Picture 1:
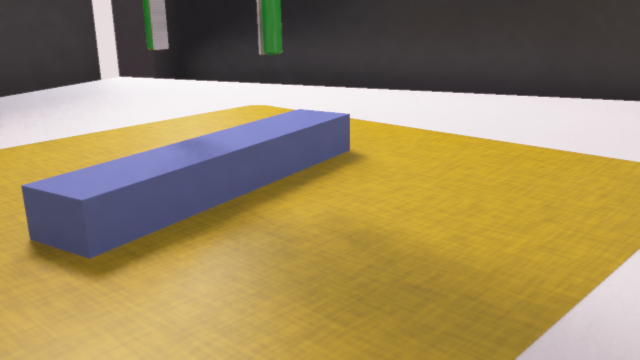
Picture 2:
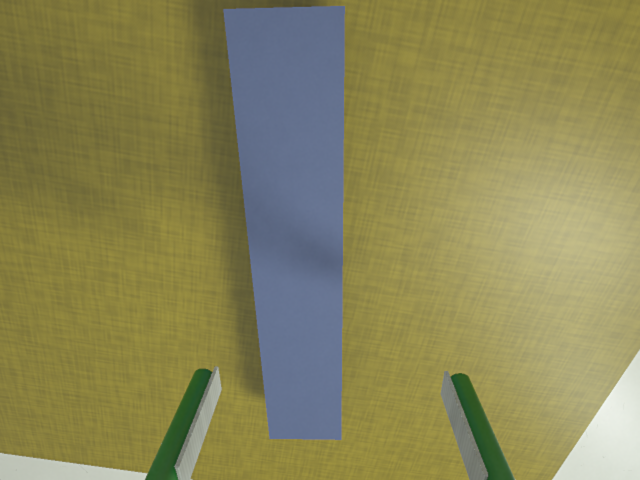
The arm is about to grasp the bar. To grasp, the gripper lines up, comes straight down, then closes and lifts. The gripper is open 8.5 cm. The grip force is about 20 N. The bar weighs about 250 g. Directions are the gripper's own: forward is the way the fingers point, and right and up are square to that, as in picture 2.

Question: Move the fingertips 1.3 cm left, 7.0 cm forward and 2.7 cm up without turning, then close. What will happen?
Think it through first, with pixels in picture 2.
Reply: Open fingertips: (227, 239) and (388, 240)
Their height above the table: 0.9 cm
Way in: clear.
The fingers overlap it by 1.9 cm from their tips.
Width at the pads: 4.4 cm
Once gripped, the pads press on it head-on.
Weight: about 250 g
Center of mass: (299, 265), 1.3 cm horizontally from the middle of where it's gripped
The pads can hold that.
Answer: It's held firmly, and lifts cleanly.

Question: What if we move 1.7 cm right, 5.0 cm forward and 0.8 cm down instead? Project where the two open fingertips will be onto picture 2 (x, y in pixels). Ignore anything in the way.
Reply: (281, 317) and (447, 319)

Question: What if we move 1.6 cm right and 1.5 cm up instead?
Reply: (257, 348) and (492, 352)

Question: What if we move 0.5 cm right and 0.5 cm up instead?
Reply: (231, 368) and (457, 372)

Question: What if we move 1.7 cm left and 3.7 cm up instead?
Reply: (159, 296) and (406, 299)
